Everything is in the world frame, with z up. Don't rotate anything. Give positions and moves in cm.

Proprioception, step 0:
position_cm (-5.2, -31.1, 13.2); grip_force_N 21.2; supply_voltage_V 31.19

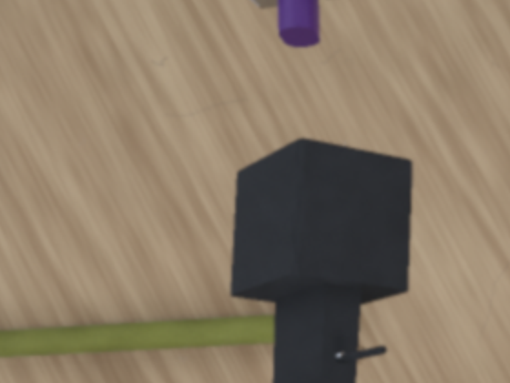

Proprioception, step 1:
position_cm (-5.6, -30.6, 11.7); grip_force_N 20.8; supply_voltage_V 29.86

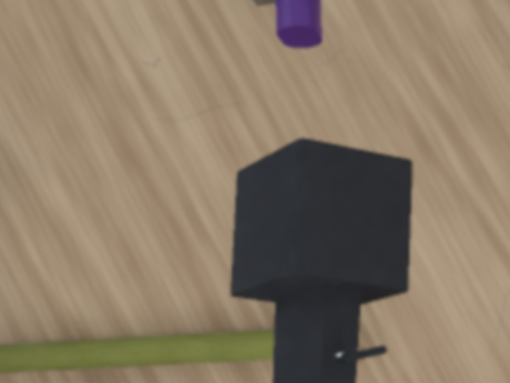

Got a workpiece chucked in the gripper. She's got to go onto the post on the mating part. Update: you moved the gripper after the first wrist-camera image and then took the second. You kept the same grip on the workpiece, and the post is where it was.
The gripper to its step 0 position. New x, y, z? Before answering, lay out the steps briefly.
Now at (-5.6, -30.6, 11.7)
Move by (0.4, -0.5, 1.5)
x: -5.6 + 0.4 = -5.2
y: -30.6 - 0.5 = -31.1
z: 11.7 + 1.5 = 13.2
Final answer: (-5.2, -31.1, 13.2)
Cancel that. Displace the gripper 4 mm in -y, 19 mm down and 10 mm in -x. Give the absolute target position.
(-6.6, -31.0, 9.8)
